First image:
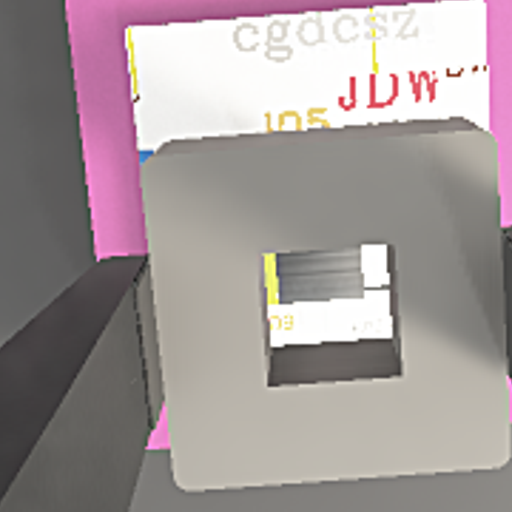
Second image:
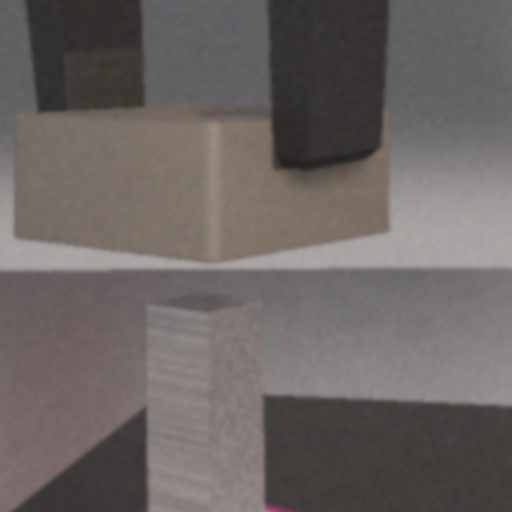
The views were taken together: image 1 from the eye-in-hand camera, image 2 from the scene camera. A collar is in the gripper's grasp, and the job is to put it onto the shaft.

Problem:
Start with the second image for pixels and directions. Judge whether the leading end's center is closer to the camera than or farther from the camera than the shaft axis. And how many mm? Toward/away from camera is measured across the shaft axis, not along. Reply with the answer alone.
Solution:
Closer, 1.4 mm
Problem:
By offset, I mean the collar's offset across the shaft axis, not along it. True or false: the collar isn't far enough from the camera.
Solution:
True
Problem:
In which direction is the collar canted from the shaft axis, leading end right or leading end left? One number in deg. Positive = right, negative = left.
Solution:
0
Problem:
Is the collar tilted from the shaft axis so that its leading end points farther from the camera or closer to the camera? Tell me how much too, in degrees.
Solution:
0°
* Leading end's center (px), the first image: x=327, y=282
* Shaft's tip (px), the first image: x=318, y=259
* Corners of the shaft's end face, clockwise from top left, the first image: x=271, y=220, x=359, y=213, x=365, y=298, x=279, y=304
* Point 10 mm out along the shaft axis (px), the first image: x=319, y=275
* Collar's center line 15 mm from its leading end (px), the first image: x=329, y=311
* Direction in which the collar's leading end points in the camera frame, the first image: [0.00, -0.22, 0.98]
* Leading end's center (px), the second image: x=204, y=234
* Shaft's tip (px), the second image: x=204, y=302
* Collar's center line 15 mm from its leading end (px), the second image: x=204, y=131
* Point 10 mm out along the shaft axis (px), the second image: x=204, y=233
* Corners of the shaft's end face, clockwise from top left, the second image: x=146, y=304, x=202, y=292, x=262, y=300, x=207, y=313
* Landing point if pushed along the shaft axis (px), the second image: x=204, y=304
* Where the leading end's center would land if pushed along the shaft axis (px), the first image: x=325, y=266
